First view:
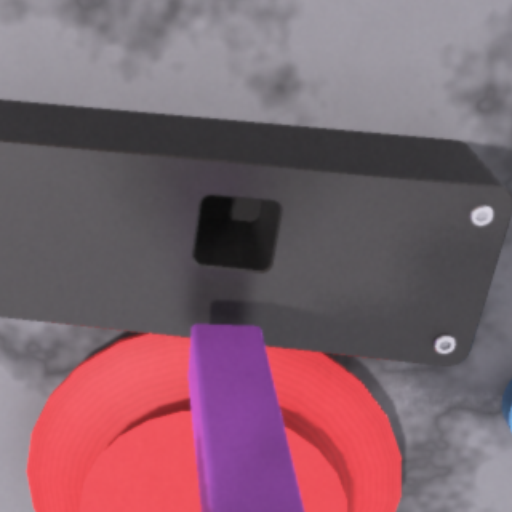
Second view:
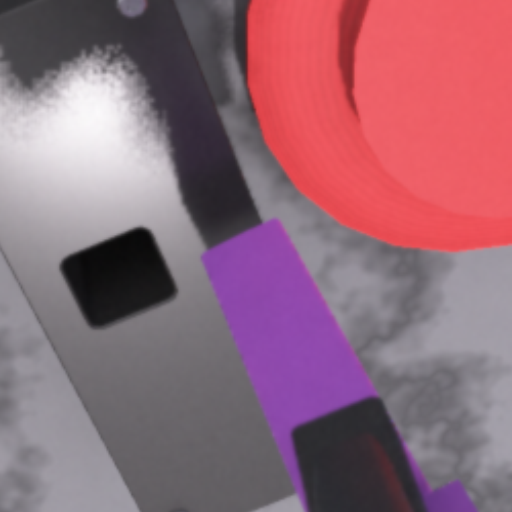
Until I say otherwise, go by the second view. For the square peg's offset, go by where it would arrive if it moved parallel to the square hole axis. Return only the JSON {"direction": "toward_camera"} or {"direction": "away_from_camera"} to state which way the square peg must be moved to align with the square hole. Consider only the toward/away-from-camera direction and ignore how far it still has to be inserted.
{"direction": "away_from_camera"}
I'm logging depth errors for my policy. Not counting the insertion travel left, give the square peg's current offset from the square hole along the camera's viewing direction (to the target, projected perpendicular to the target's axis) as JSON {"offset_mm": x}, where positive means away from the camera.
{"offset_mm": -1.4}
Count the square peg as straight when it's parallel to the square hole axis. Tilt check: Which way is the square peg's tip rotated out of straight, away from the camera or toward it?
The tip is rotated 2° away from the camera.
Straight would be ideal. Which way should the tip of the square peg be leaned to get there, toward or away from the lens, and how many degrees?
Toward the lens, 2°
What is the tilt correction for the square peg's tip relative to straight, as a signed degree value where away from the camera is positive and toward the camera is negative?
-2°
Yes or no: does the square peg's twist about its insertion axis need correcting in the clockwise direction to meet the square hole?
Yes
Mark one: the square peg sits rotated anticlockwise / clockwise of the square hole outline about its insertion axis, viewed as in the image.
anticlockwise
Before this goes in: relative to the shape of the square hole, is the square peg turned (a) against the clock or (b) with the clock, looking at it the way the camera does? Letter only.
a
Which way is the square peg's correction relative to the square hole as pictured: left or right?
Left
